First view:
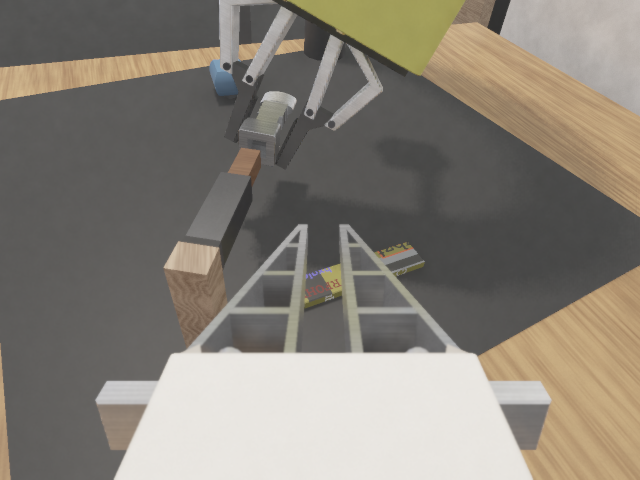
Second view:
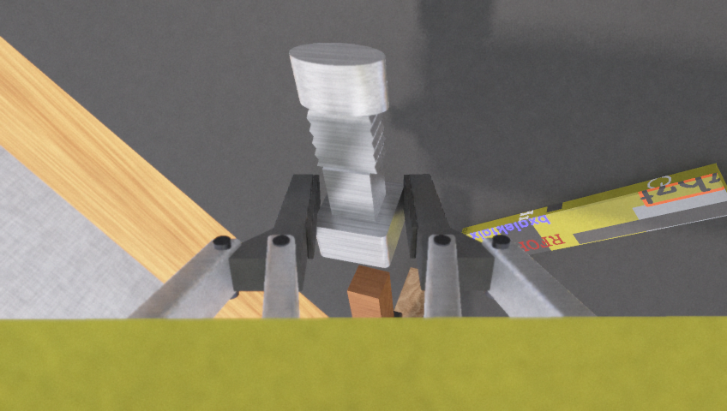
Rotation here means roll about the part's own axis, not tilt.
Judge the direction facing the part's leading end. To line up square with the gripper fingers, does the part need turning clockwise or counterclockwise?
Clockwise
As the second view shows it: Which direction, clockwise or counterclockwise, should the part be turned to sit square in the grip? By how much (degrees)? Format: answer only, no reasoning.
Counterclockwise, 17°
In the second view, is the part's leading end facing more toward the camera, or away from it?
Away
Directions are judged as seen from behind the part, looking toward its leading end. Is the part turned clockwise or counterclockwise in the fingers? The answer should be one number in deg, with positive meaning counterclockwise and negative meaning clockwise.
-17
